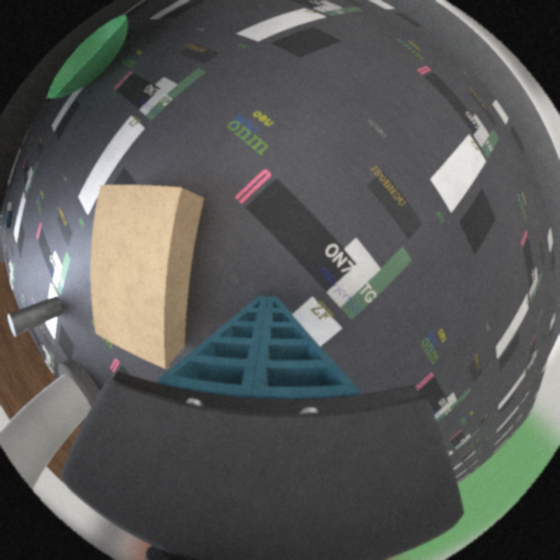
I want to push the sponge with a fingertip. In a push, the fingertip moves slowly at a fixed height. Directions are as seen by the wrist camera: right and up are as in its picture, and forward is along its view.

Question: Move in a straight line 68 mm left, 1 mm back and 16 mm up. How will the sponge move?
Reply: It slides along with almost no turn.

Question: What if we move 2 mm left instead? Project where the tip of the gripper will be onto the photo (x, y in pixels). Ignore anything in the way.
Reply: (264, 304)

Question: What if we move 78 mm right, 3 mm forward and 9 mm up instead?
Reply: (391, 287)

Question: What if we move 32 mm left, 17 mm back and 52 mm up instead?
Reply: (206, 207)
